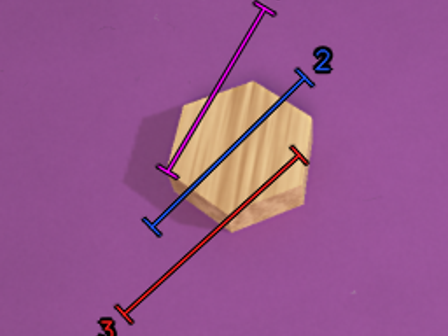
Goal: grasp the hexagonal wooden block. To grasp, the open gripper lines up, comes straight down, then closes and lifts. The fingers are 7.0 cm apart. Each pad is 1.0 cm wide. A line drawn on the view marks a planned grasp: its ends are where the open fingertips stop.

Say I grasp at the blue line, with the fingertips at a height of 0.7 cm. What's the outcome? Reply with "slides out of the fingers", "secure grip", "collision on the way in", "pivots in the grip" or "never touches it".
secure grip
